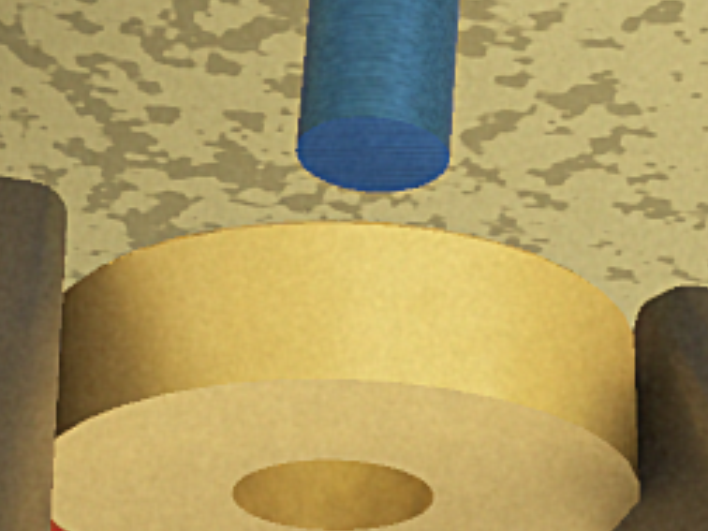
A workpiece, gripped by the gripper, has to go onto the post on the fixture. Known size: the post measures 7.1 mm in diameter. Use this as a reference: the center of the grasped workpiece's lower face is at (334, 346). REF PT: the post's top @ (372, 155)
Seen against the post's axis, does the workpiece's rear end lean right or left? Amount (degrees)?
Right, 3 degrees

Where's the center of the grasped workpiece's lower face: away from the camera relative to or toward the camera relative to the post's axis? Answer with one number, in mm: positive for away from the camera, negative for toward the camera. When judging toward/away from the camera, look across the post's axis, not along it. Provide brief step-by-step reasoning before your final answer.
Leading end at (334, 346), post at (372, 155)
Gap along the axis ≈ 11.2 mm
Pushed straight on, it lands at (352, 122)
Its miss has a component of 31.6 px toward the camera
Scale that way ≈ 10.91 px/mm
Offset = 31.6 / 10.91 = 2.9 mm
Answer: -2.9

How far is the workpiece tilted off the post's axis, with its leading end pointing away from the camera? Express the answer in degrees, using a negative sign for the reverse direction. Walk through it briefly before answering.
If it were straight, the workpiece would be seen about 65° from end-on
It's seen about 66° from end-on
Its rear end leans 66 - 65 = 1° away from the camera, so its leading end points toward the camera
Answer: -1

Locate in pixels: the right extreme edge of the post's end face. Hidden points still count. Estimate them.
(449, 161)

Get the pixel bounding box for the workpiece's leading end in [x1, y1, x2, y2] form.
[43, 216, 633, 454]

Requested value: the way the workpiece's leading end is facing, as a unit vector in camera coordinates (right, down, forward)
[0.05, -0.91, 0.41]
